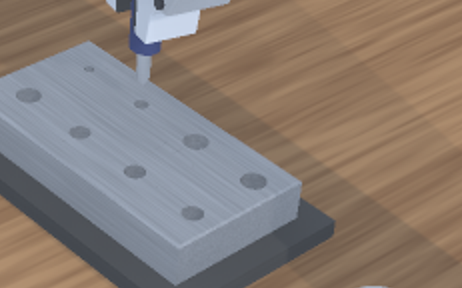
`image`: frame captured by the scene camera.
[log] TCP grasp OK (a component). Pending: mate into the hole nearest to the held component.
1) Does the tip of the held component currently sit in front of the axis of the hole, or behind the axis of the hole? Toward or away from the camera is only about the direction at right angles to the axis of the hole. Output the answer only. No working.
In front
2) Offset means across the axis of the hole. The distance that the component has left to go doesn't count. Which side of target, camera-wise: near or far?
Near.
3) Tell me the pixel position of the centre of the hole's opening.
[141, 104]
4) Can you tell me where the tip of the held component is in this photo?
[142, 83]
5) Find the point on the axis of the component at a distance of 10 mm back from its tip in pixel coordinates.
[144, 59]
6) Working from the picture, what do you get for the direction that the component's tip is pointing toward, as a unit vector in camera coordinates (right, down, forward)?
[-0.07, 0.78, 0.62]
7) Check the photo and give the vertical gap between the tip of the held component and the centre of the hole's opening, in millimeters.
10.9
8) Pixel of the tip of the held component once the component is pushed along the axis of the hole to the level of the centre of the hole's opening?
[140, 108]
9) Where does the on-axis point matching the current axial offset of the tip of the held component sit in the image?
[142, 78]
